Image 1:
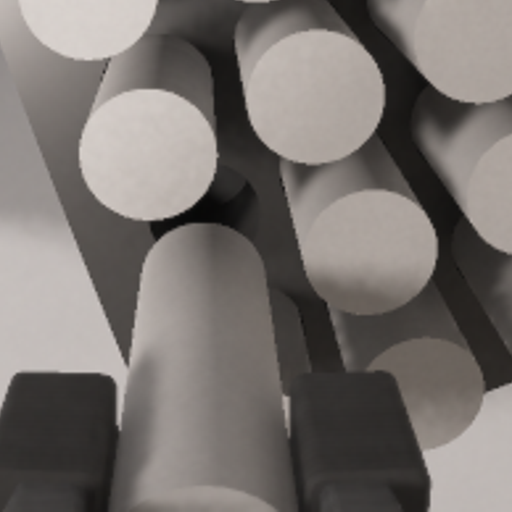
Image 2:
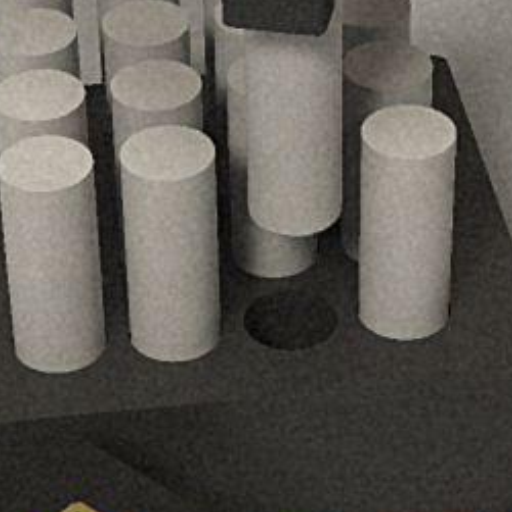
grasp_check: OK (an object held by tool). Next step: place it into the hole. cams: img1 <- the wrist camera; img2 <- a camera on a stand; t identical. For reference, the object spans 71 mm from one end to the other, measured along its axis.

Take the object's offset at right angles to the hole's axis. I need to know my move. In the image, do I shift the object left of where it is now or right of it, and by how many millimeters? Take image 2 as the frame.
Left of it, 1 mm

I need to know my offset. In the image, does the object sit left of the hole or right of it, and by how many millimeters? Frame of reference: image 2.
Right of it, 1 mm
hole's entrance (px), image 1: (204, 215)
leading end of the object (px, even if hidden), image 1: (203, 277)
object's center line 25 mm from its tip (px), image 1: (203, 351)
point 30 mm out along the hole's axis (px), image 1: (206, 283)
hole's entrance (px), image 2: (290, 319)
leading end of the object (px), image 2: (294, 211)
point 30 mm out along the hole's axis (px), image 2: (288, 185)
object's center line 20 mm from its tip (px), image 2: (293, 116)
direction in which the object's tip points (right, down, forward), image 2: [0.03, 0.82, 0.57]
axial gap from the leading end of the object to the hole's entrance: 25 mm
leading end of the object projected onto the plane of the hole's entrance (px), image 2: (295, 321)
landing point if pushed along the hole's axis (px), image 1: (202, 222)
